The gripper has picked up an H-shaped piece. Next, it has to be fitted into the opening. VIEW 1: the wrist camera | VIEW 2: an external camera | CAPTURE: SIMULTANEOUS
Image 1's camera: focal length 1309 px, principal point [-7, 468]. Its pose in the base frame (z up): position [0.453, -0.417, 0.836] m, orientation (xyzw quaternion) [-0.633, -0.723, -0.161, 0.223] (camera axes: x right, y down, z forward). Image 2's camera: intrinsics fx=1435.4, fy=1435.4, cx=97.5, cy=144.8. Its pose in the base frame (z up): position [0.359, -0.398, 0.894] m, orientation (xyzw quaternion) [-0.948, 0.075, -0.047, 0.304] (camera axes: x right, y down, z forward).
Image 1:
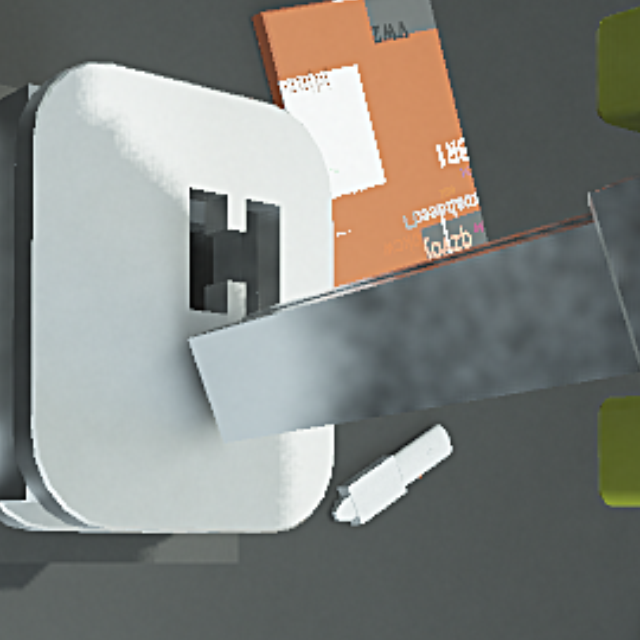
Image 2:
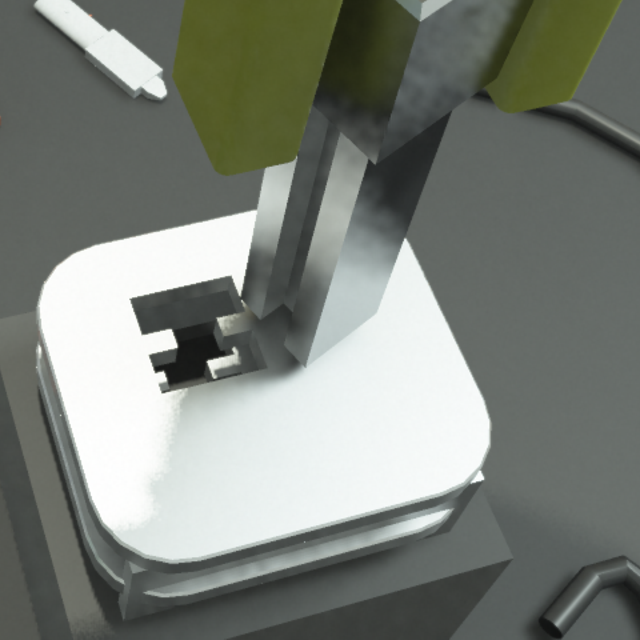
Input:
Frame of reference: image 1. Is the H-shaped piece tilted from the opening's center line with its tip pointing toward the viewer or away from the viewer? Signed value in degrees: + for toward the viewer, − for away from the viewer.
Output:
-1

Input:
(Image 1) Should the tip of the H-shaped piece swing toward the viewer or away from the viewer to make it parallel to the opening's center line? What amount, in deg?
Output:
toward, 1 deg

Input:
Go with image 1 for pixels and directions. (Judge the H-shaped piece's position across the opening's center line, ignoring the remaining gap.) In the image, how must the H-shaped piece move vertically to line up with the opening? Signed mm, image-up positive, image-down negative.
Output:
+15.9 mm

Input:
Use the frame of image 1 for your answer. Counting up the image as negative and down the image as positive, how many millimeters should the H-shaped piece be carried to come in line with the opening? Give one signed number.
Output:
-15.9 mm

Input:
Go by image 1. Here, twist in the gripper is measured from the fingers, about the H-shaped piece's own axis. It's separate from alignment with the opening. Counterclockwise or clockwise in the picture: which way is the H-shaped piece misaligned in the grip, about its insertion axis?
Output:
counterclockwise

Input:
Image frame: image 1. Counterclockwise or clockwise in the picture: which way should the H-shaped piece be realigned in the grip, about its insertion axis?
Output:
clockwise

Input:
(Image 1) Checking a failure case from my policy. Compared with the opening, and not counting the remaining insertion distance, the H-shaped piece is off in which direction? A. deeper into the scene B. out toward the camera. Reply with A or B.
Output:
B

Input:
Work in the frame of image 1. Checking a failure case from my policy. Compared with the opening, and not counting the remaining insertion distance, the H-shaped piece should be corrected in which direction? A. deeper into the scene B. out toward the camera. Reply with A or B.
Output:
A

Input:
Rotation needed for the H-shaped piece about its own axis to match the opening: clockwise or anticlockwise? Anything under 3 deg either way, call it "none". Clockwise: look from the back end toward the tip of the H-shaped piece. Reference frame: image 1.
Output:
clockwise
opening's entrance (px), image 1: [236, 256]
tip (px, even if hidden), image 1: [242, 375]
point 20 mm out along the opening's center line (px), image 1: [346, 225]
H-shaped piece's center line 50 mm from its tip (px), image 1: [571, 297]
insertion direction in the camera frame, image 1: [-0.53, 0.05, 0.85]
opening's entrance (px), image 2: [197, 332]
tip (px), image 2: [307, 307]
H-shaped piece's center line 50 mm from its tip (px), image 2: [360, 118]
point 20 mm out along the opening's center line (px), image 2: [211, 263]
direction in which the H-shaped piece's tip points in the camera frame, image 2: [-0.01, 0.55, 0.83]
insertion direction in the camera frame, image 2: [-0.04, 0.58, 0.81]
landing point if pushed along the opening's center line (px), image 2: [305, 315]
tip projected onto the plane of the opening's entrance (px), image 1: [229, 377]
